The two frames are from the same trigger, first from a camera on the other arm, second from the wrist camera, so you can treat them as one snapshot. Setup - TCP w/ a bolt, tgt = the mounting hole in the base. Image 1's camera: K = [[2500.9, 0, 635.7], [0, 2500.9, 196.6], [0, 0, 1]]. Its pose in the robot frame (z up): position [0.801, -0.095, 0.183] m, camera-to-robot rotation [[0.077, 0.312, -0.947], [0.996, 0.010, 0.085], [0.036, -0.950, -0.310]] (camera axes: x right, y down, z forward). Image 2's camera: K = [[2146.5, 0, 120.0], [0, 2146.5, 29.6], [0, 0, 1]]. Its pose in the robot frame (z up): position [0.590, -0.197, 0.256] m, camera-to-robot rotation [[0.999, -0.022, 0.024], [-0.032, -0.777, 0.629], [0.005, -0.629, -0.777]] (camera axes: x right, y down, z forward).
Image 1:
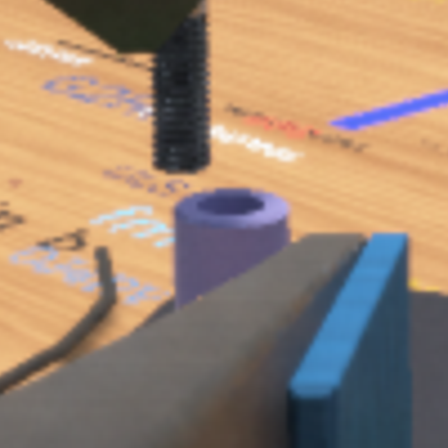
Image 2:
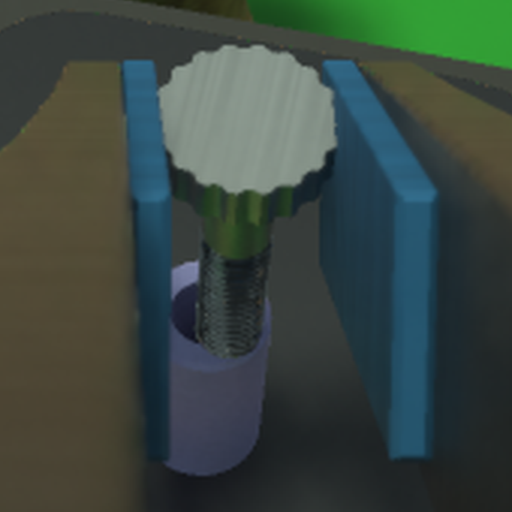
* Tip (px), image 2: (228, 331)
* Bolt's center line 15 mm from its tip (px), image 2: (238, 216)
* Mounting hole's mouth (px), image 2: (207, 312)
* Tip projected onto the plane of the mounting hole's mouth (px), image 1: (182, 208)
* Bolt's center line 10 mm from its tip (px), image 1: (179, 50)
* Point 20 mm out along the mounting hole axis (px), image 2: (218, 159)

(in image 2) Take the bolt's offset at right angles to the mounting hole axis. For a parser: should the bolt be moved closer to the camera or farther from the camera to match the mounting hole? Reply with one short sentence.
It should be moved farther from the camera.

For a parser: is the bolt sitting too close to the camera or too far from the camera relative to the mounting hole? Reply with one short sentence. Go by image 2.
It is too close to the camera.
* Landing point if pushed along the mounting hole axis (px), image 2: (226, 356)
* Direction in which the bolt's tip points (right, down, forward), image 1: [-0.04, 0.95, 0.31]
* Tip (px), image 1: (182, 166)

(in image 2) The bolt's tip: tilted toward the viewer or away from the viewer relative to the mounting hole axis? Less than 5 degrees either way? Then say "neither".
neither
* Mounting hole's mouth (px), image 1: (231, 204)
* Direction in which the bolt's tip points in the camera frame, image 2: [0.00, 0.63, 0.78]

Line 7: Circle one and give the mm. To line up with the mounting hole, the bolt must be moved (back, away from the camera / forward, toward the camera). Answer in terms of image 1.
Back, away from the camera, 1 mm

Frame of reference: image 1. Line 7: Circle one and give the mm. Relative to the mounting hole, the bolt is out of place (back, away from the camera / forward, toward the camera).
Forward, toward the camera, 1 mm
